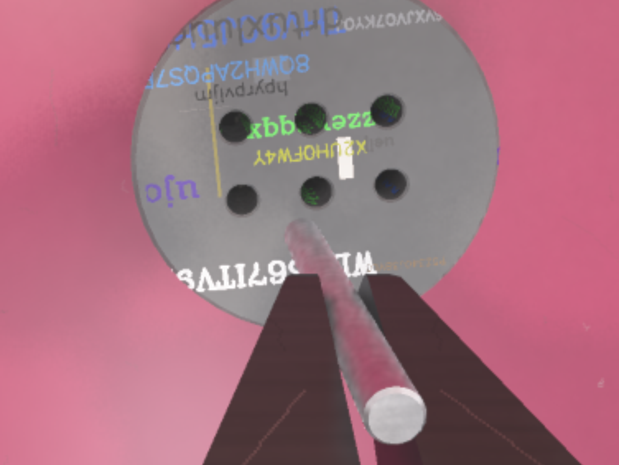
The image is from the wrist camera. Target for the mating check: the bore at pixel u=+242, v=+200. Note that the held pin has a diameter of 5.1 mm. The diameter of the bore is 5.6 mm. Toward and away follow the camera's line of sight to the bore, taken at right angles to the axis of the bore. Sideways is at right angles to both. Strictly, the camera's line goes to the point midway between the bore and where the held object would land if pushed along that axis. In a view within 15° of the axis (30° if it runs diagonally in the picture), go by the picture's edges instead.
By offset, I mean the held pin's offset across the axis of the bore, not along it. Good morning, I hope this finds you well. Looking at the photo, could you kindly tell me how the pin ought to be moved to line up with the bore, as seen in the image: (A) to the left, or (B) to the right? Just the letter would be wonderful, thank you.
A
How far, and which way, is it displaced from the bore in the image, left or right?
7 mm right
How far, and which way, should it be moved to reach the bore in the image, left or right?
7 mm left
